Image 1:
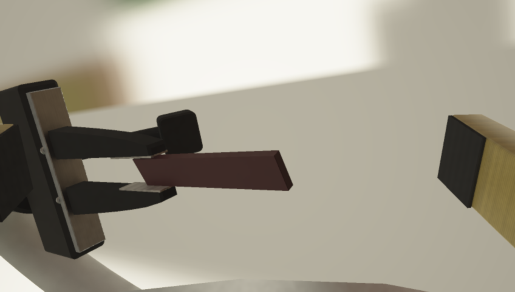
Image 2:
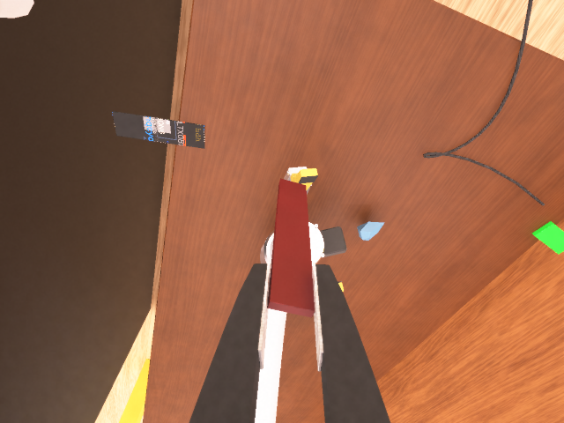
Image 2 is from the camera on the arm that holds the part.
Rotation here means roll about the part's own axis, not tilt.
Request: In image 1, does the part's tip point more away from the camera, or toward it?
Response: Toward
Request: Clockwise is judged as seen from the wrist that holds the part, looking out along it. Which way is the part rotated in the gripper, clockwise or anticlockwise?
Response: Clockwise
